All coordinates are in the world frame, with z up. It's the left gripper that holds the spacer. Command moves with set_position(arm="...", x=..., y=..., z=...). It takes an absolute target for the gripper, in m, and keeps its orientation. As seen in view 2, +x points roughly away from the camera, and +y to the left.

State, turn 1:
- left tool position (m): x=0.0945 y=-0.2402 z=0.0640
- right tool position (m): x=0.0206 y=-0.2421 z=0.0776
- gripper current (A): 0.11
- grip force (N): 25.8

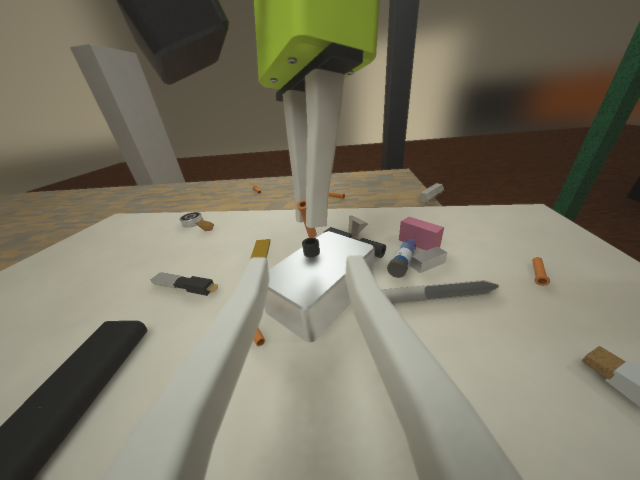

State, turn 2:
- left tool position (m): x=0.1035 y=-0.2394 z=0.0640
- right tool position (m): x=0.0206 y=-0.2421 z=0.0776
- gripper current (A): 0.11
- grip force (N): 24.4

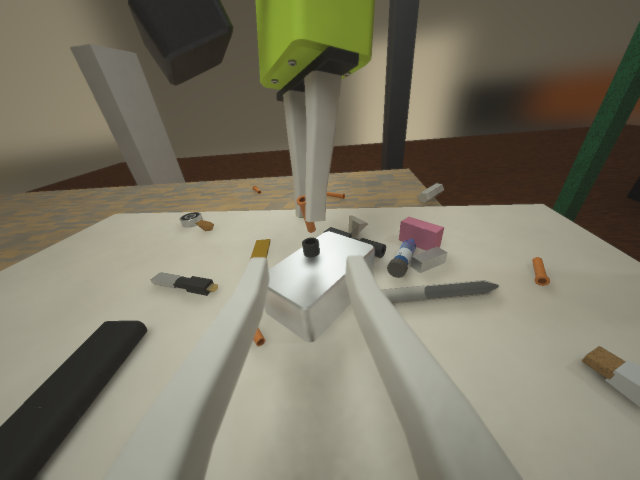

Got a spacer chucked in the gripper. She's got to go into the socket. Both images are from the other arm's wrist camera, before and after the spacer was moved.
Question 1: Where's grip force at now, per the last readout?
24.4 N
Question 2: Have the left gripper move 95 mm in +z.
set_position(arm="left", x=0.1035, y=-0.2394, z=0.1590)
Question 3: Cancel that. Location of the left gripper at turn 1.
x=0.0945 y=-0.2402 z=0.0640
